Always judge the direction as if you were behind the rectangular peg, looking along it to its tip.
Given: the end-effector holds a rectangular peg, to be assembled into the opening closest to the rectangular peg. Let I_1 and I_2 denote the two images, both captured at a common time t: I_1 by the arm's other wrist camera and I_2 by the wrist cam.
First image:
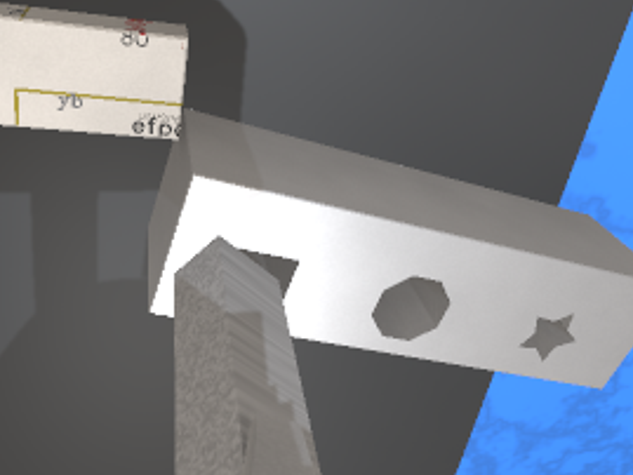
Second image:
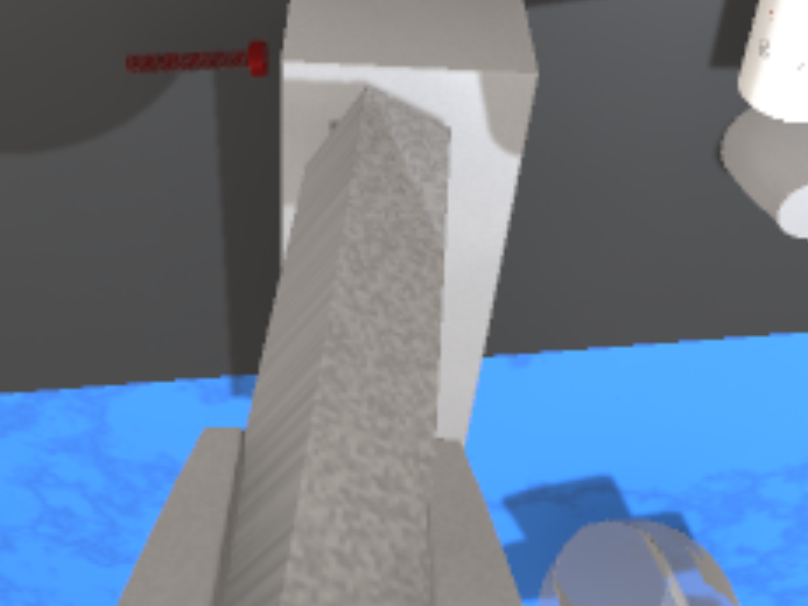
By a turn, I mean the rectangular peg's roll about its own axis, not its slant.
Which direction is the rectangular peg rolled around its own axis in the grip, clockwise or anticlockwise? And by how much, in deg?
27° clockwise

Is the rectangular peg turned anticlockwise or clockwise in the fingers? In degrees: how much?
27° clockwise

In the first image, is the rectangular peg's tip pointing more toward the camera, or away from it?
away
